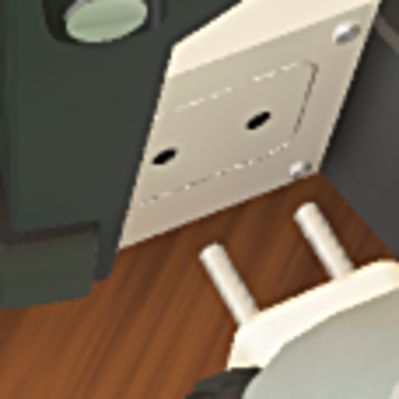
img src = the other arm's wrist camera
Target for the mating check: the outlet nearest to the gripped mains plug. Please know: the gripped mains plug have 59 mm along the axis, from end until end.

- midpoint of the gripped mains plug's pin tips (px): (257, 229)
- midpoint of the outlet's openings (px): (211, 138)
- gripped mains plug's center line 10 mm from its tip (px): (283, 275)
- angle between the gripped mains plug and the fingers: 66°
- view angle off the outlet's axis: 65°
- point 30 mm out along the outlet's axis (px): (284, 276)
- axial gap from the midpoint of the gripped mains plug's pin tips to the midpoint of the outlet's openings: 20 mm
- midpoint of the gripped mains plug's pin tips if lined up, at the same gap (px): (260, 231)
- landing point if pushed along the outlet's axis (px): (208, 136)
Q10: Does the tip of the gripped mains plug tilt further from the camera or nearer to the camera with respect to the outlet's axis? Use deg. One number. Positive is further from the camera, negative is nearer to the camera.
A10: 1
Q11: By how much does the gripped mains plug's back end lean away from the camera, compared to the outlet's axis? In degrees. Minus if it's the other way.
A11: -1
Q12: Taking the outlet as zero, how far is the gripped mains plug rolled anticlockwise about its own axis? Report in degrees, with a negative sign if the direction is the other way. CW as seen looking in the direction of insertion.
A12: 0
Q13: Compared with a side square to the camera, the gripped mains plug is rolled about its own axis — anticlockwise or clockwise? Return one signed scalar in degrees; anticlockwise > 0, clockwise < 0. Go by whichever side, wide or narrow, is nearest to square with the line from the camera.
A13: -21
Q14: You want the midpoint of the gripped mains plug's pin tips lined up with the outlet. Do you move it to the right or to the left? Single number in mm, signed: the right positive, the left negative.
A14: 0
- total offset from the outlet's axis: 2 mm
